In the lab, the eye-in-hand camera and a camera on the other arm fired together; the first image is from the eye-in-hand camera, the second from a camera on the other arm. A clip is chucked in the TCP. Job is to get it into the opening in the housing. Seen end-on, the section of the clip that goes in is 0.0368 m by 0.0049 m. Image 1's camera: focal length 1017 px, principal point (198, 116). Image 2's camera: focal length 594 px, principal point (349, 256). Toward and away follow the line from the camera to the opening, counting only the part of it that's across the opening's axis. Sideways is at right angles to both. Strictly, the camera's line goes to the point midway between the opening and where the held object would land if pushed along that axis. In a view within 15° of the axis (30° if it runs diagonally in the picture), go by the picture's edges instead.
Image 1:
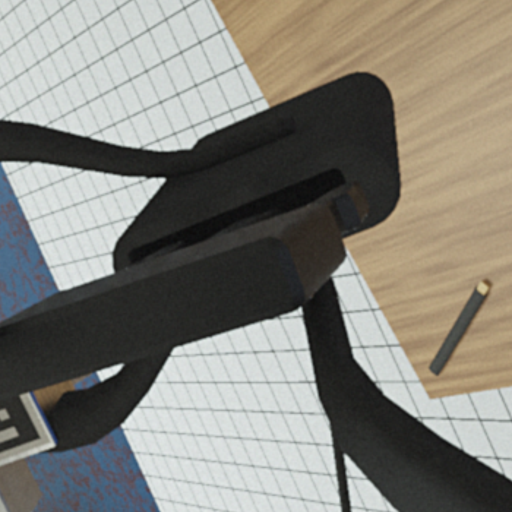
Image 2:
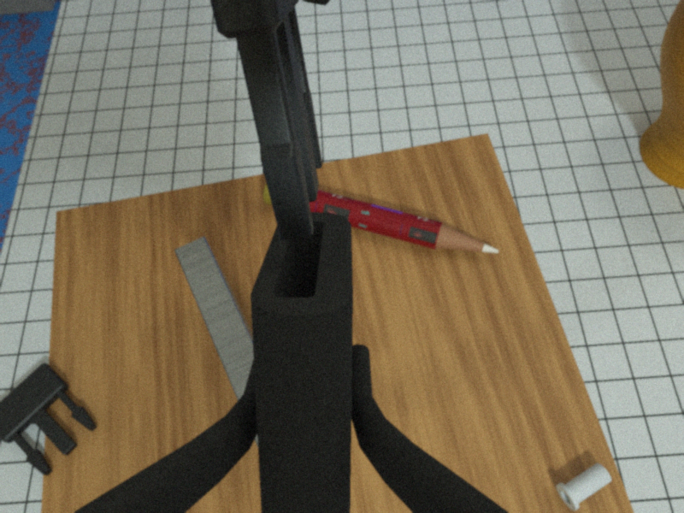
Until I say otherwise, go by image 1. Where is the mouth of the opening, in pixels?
(237, 226)

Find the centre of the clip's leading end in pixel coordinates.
(263, 230)

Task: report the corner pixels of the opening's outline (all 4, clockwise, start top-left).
(125, 252), (338, 165), (354, 200), (140, 284)

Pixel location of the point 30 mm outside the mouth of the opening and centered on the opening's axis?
(206, 293)

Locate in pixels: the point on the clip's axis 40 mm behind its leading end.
(156, 302)

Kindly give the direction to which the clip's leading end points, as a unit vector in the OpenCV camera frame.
[0.36, -0.10, 0.93]

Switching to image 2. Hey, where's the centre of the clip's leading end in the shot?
(304, 195)

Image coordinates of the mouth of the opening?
(302, 252)

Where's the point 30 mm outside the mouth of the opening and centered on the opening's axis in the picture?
(299, 68)

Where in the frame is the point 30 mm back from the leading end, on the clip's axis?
(268, 12)

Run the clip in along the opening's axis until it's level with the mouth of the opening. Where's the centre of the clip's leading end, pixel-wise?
(305, 242)

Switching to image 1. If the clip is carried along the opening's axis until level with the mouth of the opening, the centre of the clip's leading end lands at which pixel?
(269, 214)

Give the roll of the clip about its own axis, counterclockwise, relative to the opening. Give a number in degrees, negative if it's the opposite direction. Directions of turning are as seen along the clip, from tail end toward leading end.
-1.2

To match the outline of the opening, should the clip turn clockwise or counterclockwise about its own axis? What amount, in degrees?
Counterclockwise, 1.2 deg

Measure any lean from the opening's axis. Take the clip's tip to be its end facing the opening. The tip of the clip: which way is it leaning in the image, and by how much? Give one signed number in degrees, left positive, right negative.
-12.4°

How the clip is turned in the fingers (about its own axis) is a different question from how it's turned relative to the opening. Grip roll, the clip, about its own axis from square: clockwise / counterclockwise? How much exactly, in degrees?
Counterclockwise, 21.8 deg

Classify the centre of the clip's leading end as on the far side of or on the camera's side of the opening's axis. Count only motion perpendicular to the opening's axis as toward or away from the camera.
Camera's side

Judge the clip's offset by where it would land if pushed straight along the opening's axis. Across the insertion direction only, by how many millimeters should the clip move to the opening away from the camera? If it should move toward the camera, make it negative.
+4.0 mm

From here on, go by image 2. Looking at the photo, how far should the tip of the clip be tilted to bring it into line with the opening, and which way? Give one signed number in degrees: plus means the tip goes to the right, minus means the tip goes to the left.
-9.4°

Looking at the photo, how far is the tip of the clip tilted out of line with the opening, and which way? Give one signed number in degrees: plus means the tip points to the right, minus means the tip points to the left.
9.4°

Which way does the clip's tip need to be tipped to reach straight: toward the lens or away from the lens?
Toward the lens, by 8.1°.
